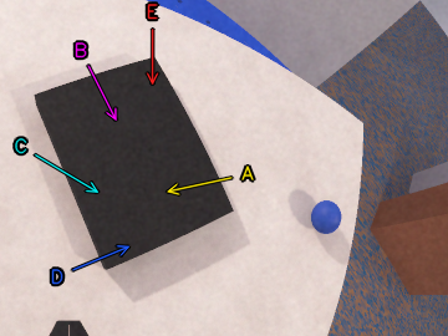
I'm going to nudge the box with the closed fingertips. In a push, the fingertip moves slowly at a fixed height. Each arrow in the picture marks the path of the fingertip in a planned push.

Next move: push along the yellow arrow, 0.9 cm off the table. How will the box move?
It slides, and turns clockwise by about 25° (seen from above).
